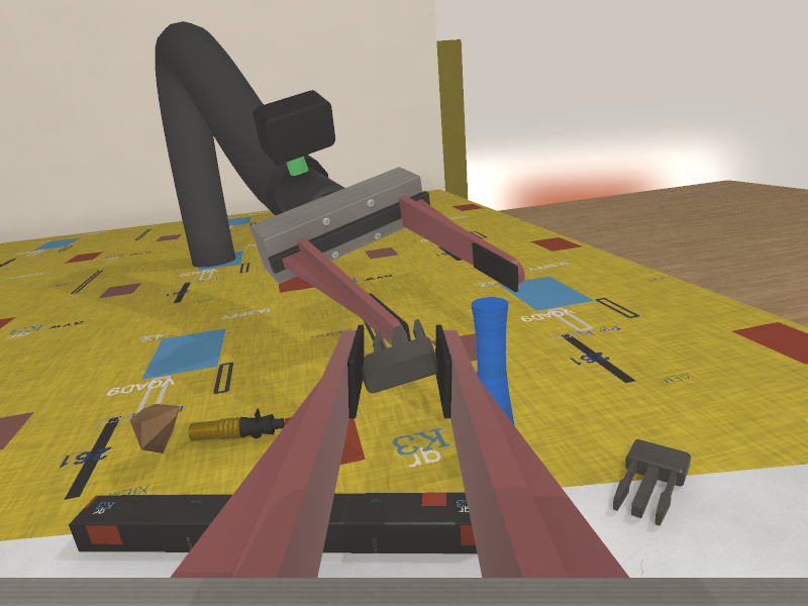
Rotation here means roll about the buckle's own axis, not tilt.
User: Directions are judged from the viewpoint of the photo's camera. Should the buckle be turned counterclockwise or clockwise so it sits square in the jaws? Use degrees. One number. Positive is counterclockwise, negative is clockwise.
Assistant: -18
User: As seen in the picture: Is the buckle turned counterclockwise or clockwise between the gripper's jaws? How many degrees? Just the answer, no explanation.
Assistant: 18° counterclockwise
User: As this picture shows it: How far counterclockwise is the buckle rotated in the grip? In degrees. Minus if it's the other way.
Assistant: +18
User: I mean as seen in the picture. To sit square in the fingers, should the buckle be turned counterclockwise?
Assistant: no
